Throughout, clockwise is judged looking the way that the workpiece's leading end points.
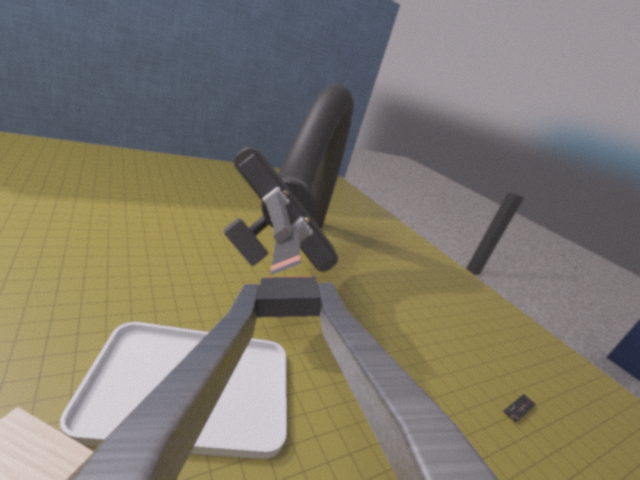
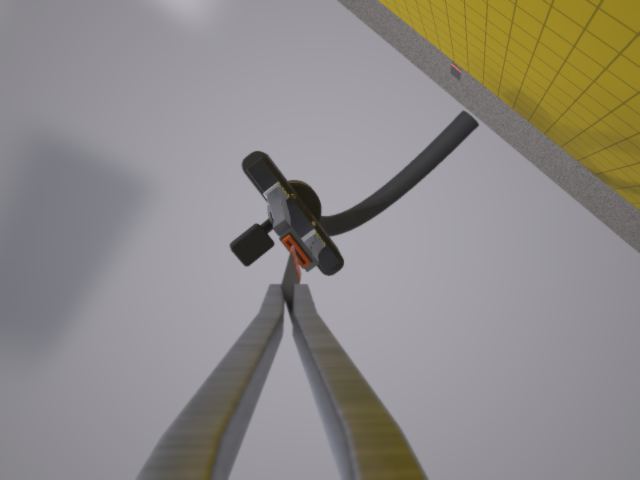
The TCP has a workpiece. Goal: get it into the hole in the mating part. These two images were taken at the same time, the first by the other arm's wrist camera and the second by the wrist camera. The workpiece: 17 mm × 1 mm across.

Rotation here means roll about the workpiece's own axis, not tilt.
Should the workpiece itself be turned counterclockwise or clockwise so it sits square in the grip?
clockwise

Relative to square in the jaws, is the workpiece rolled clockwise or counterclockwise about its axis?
counterclockwise
